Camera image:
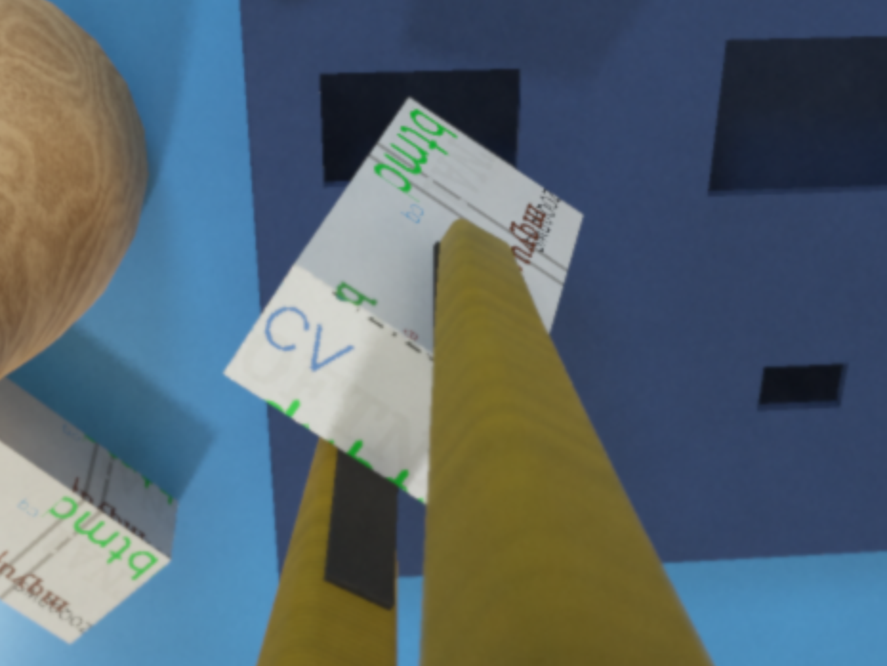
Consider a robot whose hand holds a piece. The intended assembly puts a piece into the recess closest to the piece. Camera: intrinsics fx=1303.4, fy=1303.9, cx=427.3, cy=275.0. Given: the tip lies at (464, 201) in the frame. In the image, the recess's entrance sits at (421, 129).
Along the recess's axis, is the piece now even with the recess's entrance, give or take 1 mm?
no
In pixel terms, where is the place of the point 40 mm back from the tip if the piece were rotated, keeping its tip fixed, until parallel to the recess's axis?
(514, 408)
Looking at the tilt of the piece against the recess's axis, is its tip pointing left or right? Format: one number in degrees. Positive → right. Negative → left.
+17
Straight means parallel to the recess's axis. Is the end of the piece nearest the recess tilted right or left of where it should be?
right
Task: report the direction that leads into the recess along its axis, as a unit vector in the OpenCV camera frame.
[-0.08, -0.49, 0.87]
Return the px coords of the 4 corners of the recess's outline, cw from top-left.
(319, 73), (521, 68), (517, 181), (323, 187)
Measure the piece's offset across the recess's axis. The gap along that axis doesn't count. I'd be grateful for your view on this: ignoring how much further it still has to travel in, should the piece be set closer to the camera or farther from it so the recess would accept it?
closer
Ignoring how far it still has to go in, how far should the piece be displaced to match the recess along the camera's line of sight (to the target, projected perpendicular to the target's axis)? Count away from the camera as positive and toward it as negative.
-2.9 mm
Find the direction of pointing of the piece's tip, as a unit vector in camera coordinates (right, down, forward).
[0.22, -0.46, 0.86]
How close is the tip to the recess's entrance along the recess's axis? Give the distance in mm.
15.8 mm
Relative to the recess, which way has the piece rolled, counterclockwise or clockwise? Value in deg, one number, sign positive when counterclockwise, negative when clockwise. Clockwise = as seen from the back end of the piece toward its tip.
-31
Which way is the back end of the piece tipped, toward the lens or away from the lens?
Toward the lens
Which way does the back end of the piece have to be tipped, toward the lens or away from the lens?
Away from the lens
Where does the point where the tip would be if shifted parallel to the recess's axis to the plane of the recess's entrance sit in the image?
(450, 145)
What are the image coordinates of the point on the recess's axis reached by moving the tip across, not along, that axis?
(432, 184)
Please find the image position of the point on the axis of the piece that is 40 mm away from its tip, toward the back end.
(370, 394)
